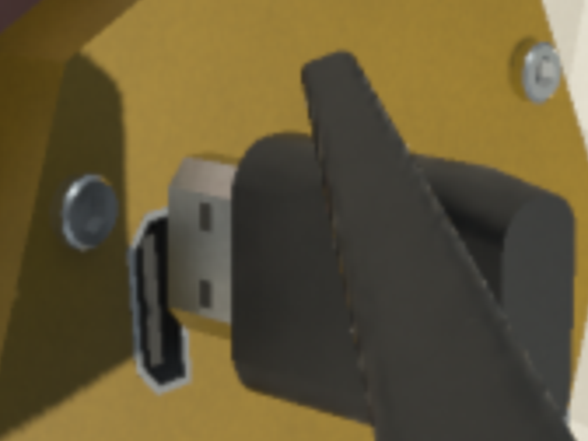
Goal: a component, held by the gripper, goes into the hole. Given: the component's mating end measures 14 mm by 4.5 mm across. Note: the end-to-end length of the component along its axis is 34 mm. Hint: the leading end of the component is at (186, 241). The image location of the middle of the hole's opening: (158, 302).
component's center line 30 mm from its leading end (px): (490, 313)
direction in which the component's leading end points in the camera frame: [-0.69, -0.13, 0.71]
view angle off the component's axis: 47 degrees
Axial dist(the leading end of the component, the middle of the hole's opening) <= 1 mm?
no
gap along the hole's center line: 6.9 mm
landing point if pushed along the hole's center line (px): (126, 228)
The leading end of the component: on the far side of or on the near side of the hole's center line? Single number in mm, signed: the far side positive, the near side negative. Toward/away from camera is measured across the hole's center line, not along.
-5.7
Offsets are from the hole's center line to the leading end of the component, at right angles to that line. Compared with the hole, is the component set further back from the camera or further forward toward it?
Further forward
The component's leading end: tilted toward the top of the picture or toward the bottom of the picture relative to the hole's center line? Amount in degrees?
up, 1 degree
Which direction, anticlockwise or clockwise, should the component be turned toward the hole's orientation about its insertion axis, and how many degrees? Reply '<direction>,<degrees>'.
anticlockwise,4
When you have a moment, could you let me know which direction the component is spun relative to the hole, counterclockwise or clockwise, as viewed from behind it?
Clockwise
